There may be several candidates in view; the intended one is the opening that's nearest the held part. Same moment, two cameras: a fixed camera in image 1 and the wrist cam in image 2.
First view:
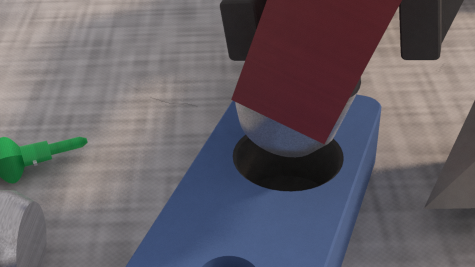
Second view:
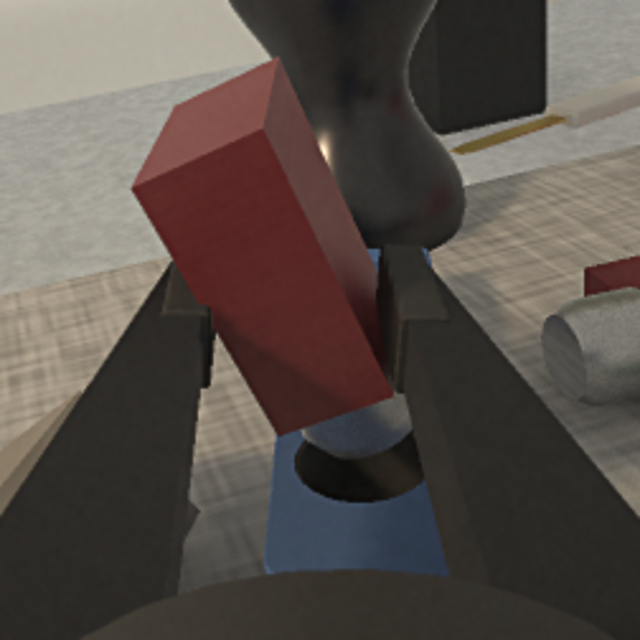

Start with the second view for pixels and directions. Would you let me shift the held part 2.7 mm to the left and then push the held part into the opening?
No. Tilt the held part's back end 18.8° to the right, pivoting on its leading end. Then make that move, and guide it straight in.
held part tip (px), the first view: (279,126)
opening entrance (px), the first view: (287,155)
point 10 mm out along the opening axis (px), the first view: (288,128)
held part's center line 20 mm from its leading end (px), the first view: (302,75)
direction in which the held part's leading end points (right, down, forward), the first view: [-0.29, 0.71, 0.64]
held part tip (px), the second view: (370,422)
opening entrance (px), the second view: (362,458)
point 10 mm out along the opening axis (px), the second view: (359,423)
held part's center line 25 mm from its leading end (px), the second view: (328,339)
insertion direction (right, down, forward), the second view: [0.14, 0.90, 0.41]
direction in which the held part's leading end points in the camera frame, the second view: [0.45, 0.82, 0.35]
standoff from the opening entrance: 10.2 mm
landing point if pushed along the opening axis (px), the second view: (374,457)
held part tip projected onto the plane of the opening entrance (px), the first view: (279,153)
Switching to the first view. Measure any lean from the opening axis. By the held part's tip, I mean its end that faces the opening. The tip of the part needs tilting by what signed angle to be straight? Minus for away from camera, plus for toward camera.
+4.5°
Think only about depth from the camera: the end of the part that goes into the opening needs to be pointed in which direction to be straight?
Toward the camera
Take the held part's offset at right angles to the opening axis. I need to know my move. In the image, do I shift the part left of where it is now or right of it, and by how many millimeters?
Right of it, 2.6 mm
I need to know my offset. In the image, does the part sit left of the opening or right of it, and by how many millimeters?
Left of it, 2.6 mm
